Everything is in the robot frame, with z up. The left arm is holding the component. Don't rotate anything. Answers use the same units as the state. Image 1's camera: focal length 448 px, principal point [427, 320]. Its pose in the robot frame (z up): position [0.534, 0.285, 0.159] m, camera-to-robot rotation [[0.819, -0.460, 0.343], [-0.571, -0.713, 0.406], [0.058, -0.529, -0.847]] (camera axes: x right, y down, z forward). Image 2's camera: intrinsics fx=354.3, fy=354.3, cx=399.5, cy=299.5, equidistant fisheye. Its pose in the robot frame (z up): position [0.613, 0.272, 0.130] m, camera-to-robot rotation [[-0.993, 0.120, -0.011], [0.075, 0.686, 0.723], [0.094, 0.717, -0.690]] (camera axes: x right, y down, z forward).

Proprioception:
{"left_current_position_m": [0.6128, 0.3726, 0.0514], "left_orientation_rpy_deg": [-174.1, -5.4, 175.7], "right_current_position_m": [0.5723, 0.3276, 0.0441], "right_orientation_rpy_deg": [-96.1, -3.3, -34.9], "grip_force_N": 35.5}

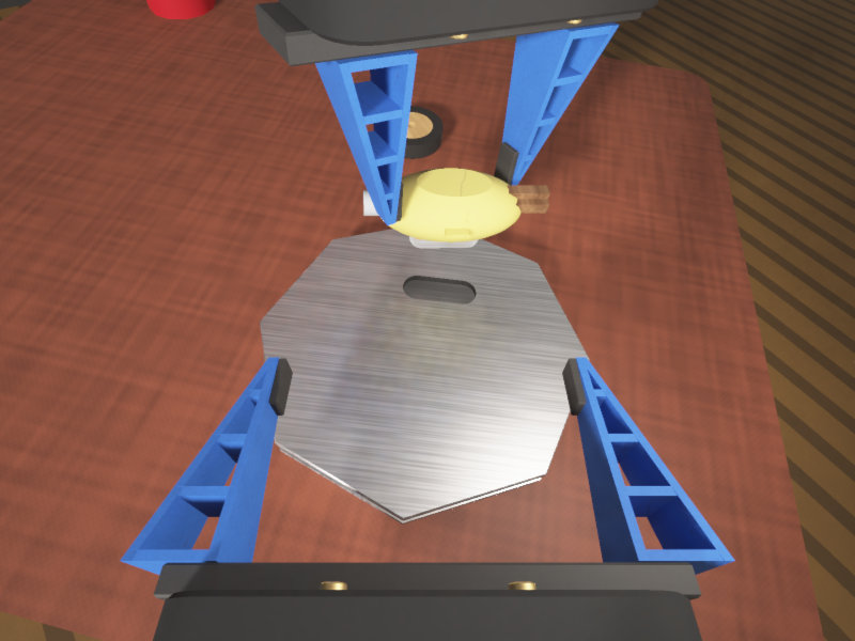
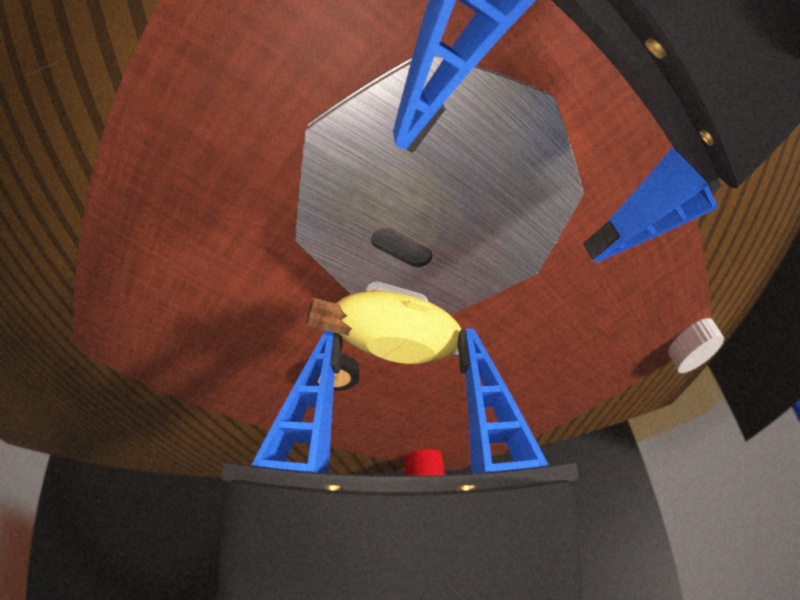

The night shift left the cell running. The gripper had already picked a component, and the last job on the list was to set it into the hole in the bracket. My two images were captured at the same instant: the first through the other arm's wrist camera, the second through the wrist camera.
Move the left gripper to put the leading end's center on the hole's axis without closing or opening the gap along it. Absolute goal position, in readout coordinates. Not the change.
[0.6081, 0.3658, 0.0514]
